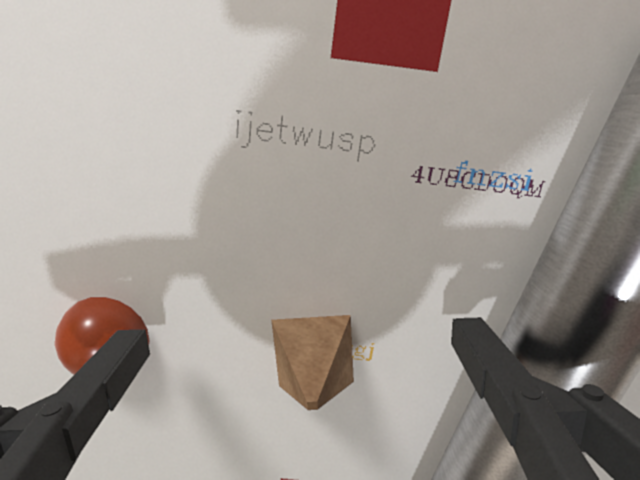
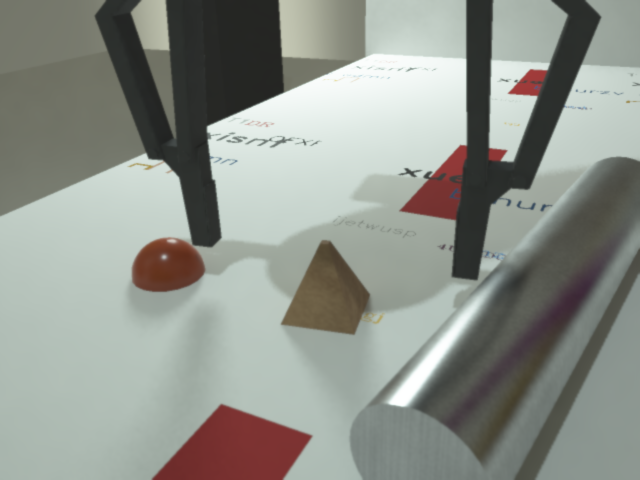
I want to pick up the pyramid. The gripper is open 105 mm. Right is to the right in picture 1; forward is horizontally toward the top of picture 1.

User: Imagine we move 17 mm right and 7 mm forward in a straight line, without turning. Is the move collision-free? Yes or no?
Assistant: No
